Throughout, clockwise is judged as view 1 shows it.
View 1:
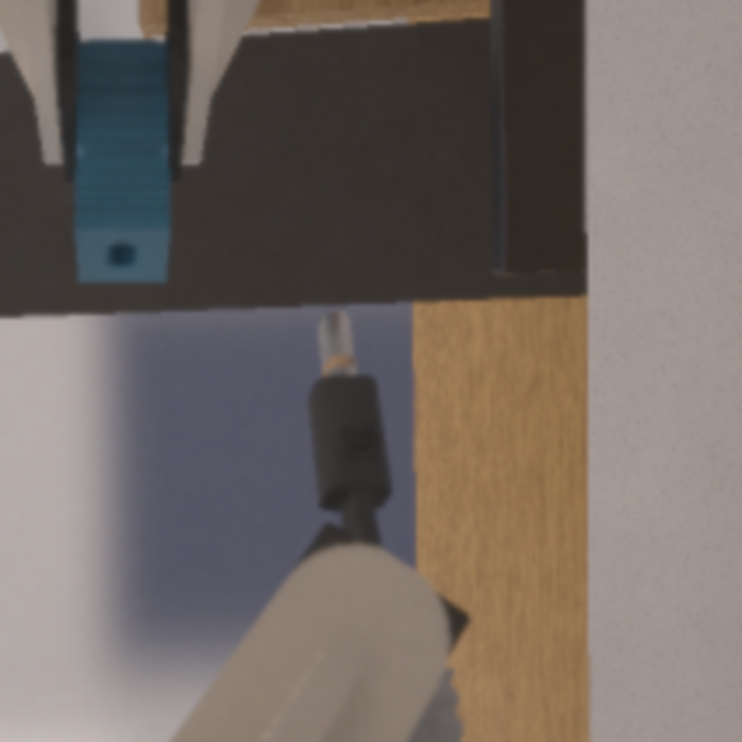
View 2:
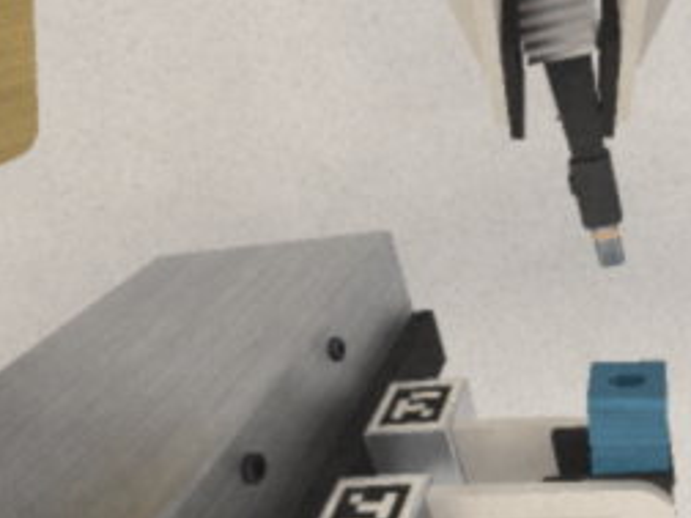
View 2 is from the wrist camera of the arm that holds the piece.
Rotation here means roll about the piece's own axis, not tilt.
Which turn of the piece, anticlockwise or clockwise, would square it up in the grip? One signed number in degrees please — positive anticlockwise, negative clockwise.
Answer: +8.4
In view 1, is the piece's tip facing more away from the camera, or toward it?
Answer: away
